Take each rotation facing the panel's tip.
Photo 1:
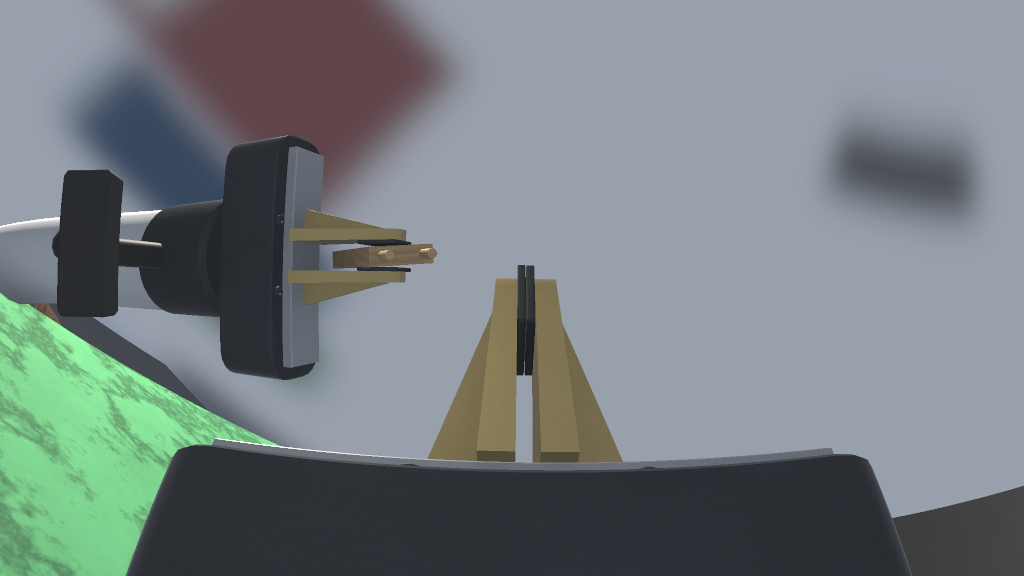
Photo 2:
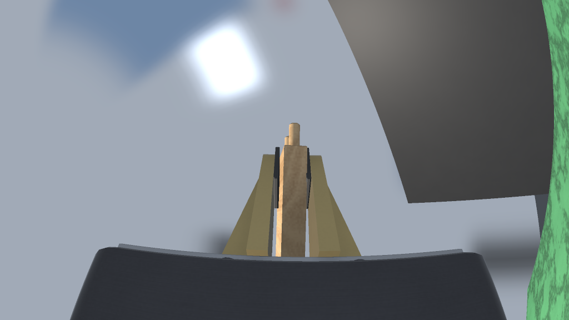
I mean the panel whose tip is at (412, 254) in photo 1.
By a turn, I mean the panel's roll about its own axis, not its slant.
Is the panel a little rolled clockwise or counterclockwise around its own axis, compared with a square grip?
Counterclockwise
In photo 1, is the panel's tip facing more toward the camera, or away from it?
Toward
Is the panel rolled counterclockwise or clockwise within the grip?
Counterclockwise
